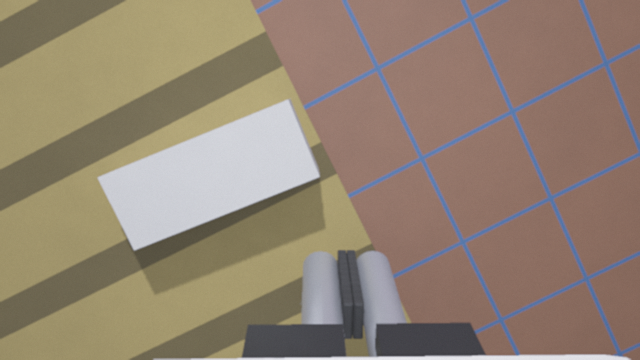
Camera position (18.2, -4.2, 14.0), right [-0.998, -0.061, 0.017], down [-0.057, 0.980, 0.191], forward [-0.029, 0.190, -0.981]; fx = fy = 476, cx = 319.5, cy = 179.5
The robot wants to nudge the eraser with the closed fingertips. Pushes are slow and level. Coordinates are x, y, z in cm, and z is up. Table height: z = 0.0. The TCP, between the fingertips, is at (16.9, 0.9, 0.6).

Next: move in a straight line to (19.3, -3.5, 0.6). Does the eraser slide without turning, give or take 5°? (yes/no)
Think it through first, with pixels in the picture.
The push goes from (345, 264) to (273, 110).
In the picture, it goes mostly up.
The center of mass is at (213, 173).
The push's line passes right of the center of mass.
Pushing up, right of the center of mass, turns it counterclockwise.
Answer: no
